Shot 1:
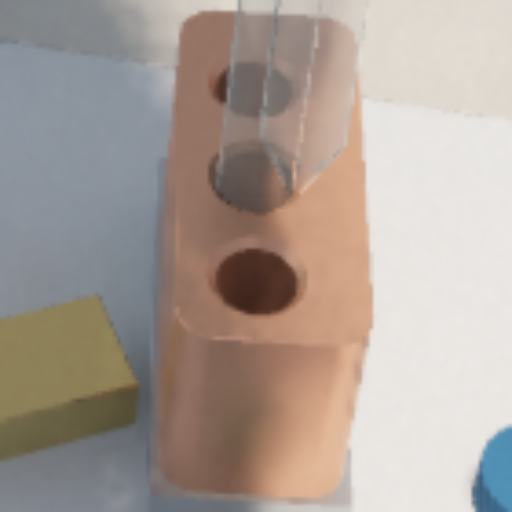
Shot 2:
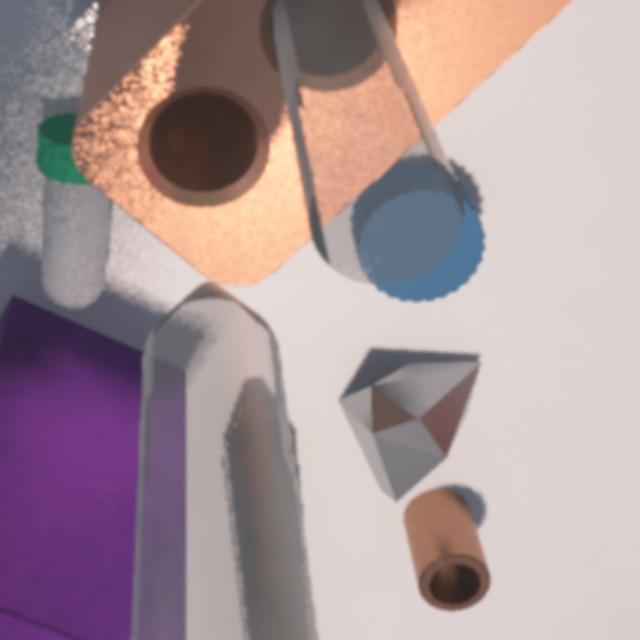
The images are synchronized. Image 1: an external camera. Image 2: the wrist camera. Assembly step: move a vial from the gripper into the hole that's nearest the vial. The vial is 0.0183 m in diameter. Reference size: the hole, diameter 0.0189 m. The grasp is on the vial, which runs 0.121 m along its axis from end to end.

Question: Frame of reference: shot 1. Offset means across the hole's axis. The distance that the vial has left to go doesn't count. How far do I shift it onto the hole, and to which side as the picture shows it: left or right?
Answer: 5 mm to the left
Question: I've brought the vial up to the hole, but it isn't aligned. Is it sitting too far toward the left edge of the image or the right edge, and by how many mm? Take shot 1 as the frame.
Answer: The right edge, 5 mm
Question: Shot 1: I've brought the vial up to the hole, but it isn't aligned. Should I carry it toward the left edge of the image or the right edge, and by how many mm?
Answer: The left edge, 5 mm
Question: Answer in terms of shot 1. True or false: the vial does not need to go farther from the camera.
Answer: False
